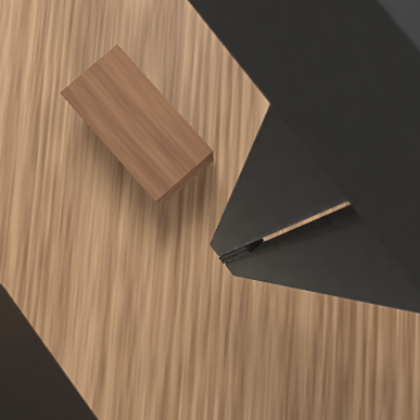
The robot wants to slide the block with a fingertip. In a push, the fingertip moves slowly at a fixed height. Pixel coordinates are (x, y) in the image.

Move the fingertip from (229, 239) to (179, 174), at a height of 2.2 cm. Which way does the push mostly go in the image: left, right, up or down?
up

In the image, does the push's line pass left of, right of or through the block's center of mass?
Through it

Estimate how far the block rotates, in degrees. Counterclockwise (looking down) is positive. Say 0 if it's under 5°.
0
